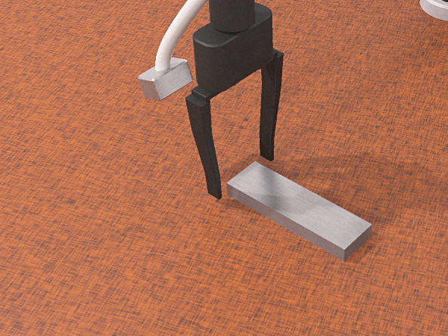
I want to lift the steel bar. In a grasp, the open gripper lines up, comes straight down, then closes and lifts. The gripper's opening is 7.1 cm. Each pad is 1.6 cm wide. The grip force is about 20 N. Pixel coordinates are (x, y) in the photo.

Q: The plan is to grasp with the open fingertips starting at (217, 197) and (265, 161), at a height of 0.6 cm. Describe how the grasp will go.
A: It swings in the fingers, since they grip too far from its center of mass.
